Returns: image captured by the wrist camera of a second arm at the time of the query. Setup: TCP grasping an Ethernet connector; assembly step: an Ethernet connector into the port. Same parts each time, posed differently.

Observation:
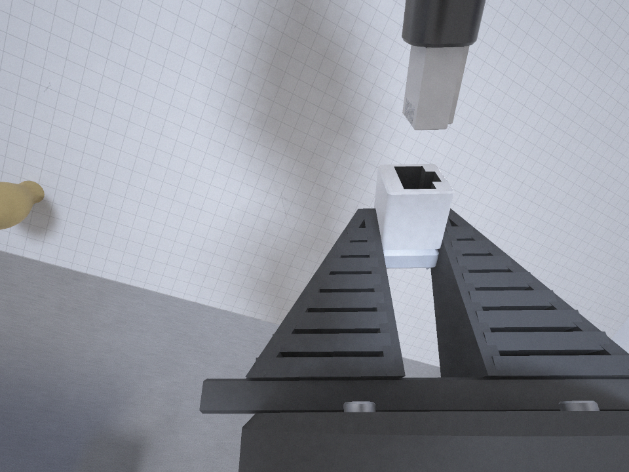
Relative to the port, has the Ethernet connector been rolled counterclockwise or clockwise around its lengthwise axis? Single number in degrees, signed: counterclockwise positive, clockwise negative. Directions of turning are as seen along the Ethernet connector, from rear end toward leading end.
0
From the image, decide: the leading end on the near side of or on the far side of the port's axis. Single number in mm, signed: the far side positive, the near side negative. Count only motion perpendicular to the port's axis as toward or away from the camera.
0.0
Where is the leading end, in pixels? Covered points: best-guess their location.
(423, 121)
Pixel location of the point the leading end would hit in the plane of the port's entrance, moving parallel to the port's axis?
(413, 176)

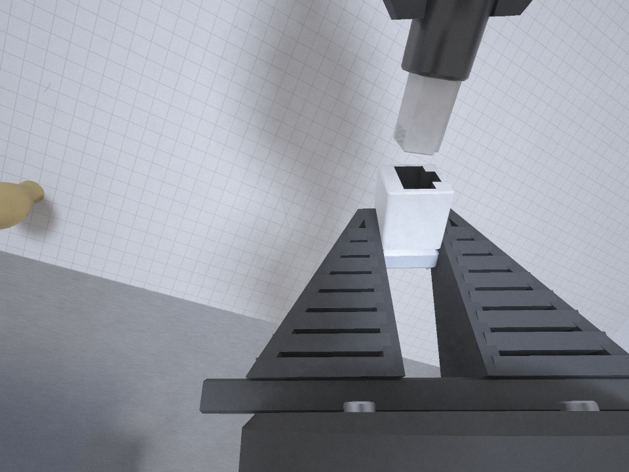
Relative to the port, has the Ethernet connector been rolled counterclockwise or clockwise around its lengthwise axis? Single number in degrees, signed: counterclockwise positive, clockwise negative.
0
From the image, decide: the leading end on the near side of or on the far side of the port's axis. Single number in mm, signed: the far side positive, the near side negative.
0.4
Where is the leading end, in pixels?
(411, 146)
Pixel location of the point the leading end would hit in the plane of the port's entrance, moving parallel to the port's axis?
(407, 175)

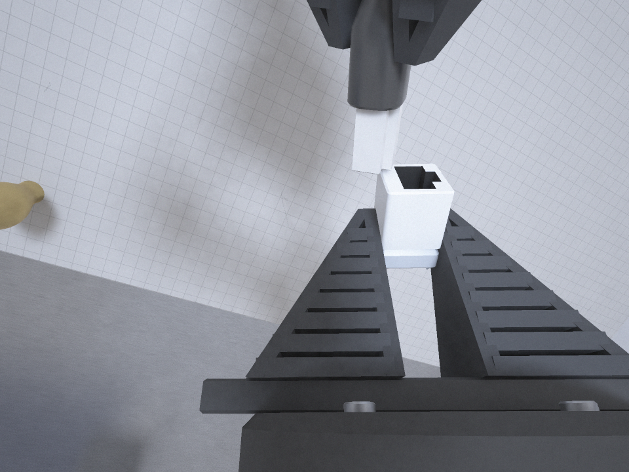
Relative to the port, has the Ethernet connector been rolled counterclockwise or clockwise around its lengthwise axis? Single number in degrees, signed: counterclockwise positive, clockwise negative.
-20
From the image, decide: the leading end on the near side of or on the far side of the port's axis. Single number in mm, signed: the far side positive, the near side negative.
3.2
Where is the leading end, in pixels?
(370, 163)
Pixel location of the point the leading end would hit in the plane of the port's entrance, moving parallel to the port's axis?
(370, 168)

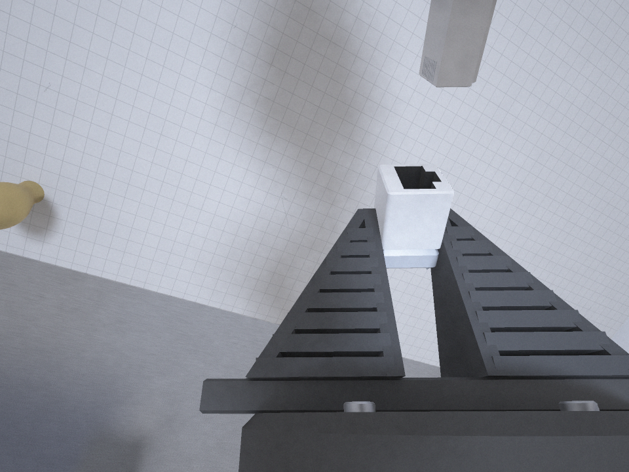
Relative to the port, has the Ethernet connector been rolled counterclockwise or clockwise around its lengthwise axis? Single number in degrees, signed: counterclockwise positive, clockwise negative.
2
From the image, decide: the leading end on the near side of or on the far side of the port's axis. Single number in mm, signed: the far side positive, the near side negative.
-0.1
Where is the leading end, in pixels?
(443, 80)
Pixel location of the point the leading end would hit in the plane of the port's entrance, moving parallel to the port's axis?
(424, 178)
